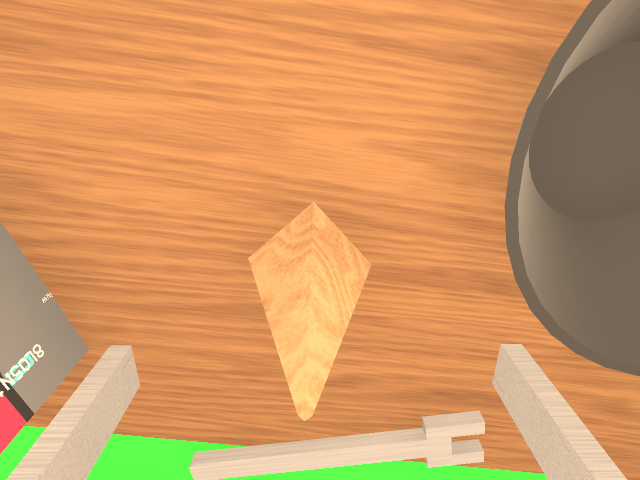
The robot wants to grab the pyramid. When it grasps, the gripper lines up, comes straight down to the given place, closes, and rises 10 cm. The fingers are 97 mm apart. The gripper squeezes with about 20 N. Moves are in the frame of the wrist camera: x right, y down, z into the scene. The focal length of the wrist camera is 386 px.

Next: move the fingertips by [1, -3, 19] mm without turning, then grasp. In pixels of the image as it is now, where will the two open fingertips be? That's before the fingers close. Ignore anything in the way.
[169, 333] and [472, 332]

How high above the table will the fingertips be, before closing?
55 mm

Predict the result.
It's held firmly, and lifts cleanly.

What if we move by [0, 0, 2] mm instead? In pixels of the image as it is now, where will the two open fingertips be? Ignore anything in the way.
[142, 359] and [490, 358]

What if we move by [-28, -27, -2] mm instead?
[30, 264] and [395, 263]
